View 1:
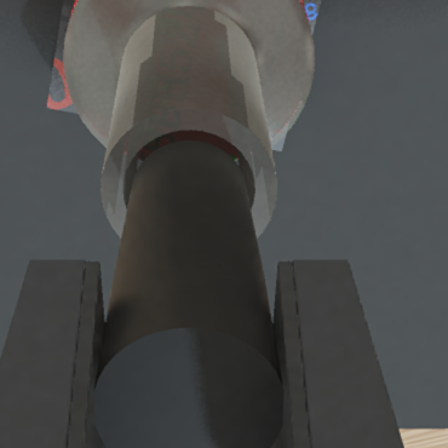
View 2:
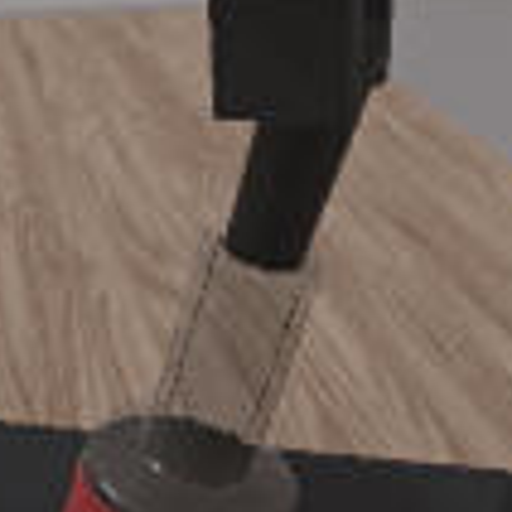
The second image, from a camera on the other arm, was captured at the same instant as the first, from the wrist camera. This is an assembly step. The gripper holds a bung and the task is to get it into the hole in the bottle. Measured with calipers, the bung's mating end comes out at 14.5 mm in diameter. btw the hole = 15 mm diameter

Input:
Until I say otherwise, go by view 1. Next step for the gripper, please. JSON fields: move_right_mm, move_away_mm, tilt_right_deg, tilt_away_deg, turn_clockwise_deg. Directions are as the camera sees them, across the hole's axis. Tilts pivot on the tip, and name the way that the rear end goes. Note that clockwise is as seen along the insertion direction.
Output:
{"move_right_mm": 0.0, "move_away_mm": -0.1, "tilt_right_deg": 0, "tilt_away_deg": 0, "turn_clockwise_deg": 0}
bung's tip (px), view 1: [188, 192]
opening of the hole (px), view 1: [189, 190]
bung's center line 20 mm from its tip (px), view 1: [189, 285]
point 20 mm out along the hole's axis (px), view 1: [189, 283]
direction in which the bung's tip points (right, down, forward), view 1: [0.00, -0.42, 0.91]
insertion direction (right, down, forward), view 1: [0.00, -0.42, 0.91]
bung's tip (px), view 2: [263, 251]
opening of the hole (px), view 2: [263, 252]
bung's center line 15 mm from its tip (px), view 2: [291, 167]
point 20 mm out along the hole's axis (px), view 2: [302, 138]
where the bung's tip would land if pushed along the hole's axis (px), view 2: [263, 252]
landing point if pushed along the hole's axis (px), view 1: [188, 192]
